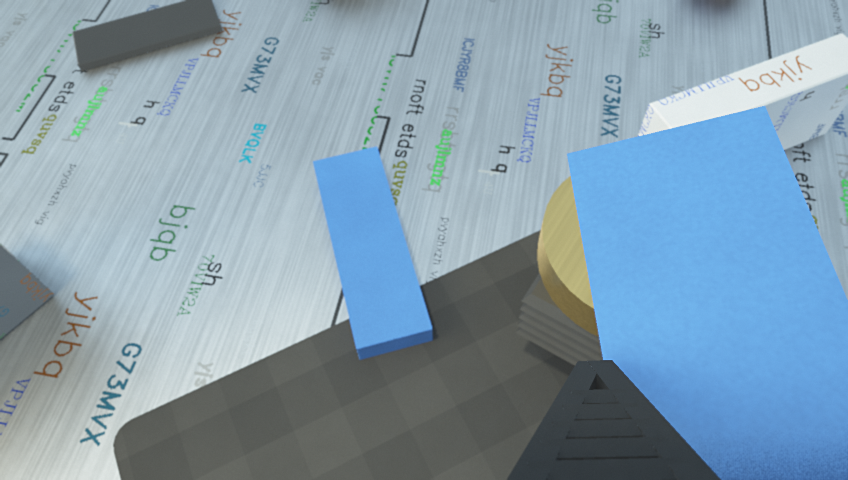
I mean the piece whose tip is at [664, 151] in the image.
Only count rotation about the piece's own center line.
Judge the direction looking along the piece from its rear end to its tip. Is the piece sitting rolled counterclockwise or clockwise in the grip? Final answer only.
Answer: counterclockwise

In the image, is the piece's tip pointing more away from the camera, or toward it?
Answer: away
